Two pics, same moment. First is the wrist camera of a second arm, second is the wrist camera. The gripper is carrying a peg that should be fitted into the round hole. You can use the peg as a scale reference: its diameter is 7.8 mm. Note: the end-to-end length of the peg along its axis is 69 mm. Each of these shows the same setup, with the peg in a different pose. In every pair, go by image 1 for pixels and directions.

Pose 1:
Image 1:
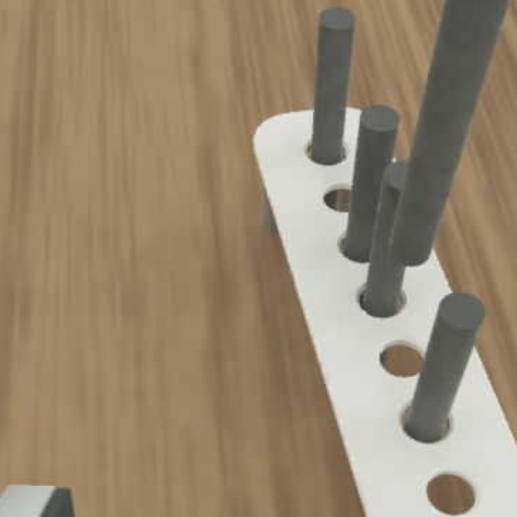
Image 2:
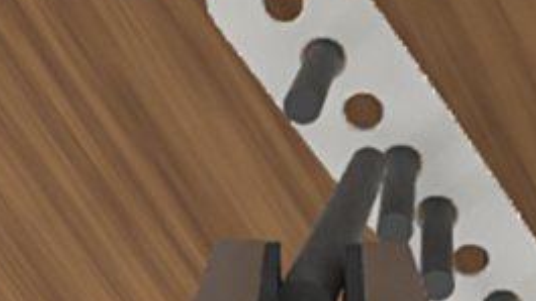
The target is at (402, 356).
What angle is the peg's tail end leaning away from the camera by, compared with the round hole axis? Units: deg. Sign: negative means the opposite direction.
-8

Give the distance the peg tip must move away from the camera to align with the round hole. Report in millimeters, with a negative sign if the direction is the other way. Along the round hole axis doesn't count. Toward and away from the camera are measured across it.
-1.2

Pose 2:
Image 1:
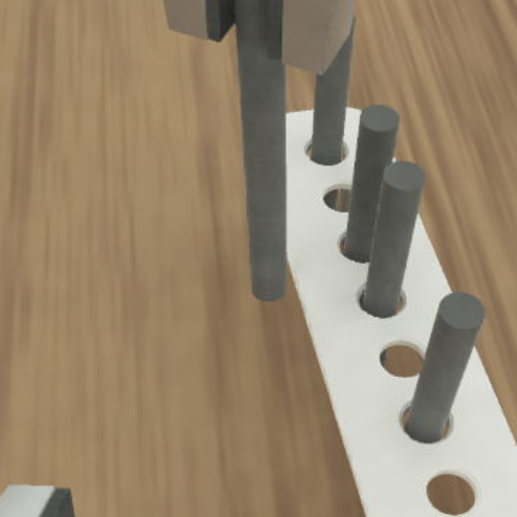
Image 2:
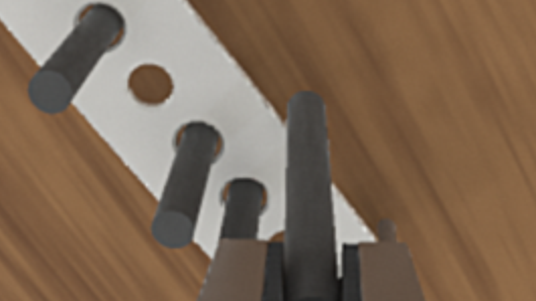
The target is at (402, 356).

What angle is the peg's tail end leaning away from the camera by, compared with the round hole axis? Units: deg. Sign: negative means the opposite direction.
1

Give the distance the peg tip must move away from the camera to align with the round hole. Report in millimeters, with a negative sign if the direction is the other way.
-12.2

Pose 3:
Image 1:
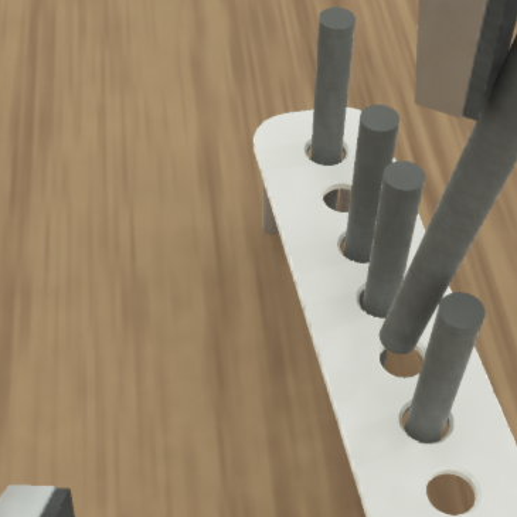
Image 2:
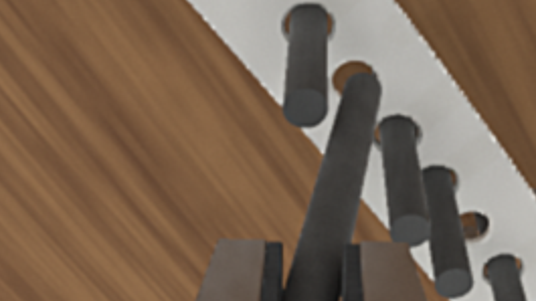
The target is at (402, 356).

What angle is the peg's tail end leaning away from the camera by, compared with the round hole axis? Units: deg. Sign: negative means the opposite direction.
-3

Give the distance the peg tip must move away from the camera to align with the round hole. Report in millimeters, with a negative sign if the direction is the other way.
3.4
